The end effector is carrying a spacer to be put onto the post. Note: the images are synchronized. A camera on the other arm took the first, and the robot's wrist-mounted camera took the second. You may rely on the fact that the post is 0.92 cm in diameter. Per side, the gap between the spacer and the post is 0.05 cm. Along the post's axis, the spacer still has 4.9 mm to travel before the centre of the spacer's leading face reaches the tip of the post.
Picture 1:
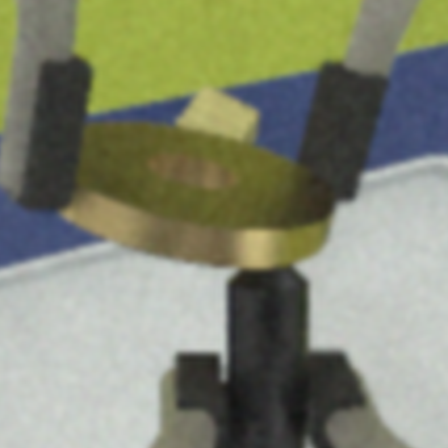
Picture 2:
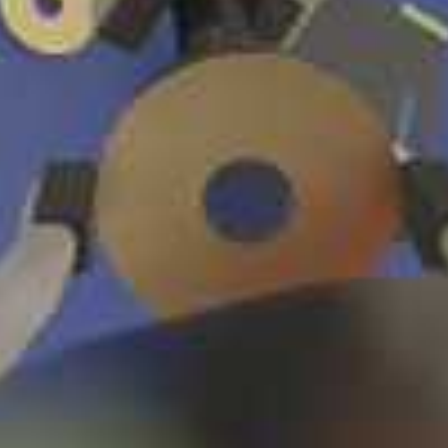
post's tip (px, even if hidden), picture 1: (268, 263)
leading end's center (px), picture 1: (184, 207)
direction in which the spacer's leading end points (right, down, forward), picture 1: [-0.18, 0.88, 0.44]
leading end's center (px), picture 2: (245, 187)
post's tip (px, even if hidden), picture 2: (221, 69)
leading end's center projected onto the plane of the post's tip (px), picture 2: (239, 162)
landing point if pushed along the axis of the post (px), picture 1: (184, 249)

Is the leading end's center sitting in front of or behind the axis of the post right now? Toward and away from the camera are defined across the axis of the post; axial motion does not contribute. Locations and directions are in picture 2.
behind

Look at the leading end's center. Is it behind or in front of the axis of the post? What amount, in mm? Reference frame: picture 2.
behind, 13.0 mm

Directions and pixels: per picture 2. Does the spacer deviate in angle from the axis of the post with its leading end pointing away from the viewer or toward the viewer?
away

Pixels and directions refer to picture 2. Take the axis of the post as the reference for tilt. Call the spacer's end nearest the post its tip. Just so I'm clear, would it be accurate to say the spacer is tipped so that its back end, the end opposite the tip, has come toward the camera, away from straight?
Yes
